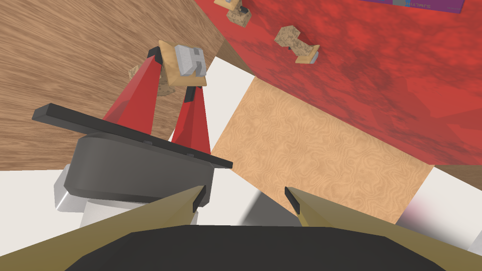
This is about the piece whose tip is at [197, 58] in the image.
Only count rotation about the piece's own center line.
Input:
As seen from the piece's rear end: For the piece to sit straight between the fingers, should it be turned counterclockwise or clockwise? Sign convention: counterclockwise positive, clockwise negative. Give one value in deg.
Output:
25
